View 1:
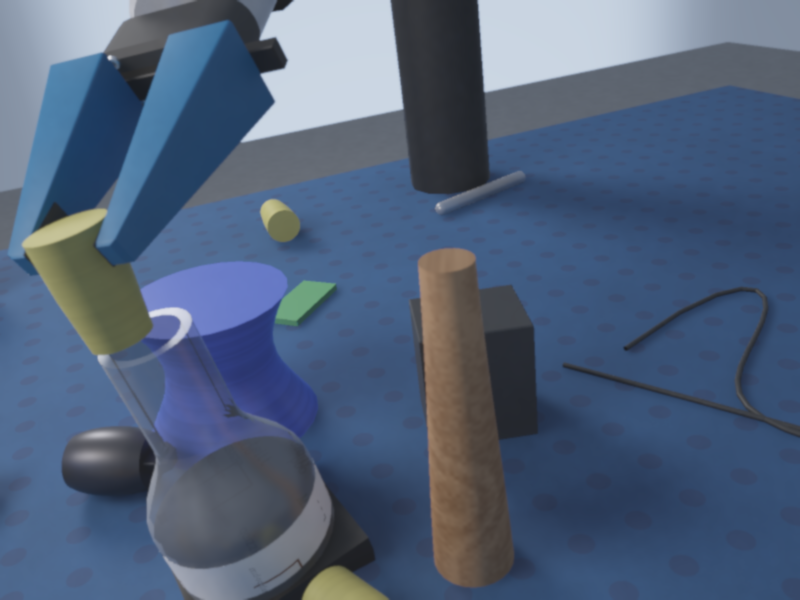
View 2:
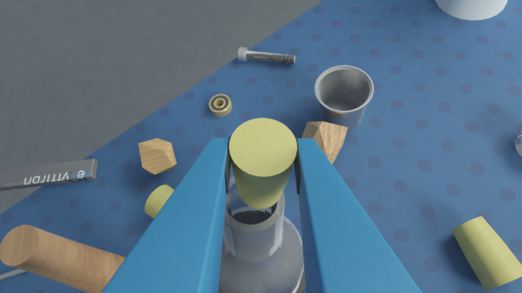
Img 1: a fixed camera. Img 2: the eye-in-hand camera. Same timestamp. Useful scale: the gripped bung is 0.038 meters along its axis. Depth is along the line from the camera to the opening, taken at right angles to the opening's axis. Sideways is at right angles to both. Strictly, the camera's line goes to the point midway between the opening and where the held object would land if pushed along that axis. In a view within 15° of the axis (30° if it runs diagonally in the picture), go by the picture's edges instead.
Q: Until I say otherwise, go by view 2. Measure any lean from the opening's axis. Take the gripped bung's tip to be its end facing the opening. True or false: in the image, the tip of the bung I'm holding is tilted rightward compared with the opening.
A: False
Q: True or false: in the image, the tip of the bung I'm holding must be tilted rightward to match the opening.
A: True
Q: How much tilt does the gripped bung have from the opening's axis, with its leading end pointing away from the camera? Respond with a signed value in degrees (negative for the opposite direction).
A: +5
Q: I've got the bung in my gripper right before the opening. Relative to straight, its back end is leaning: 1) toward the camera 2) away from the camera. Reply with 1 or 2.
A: 1
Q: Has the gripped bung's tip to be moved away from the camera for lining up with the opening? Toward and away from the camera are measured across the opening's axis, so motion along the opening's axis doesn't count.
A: No
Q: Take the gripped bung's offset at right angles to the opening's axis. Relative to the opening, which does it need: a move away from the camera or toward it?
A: toward
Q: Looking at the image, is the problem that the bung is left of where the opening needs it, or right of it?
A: It's right of it.
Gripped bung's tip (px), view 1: (122, 337)
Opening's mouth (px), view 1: (145, 336)
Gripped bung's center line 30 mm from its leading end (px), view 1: (78, 252)
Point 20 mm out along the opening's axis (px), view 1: (115, 284)
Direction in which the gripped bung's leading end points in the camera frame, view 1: [0.28, 0.86, 0.43]
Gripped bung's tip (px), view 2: (260, 188)
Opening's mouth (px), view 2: (251, 200)
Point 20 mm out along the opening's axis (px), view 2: (250, 177)
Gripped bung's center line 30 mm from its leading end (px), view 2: (262, 156)
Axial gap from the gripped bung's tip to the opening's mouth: 0.35 cm
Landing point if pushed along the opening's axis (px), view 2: (260, 191)
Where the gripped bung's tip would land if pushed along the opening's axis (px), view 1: (127, 346)
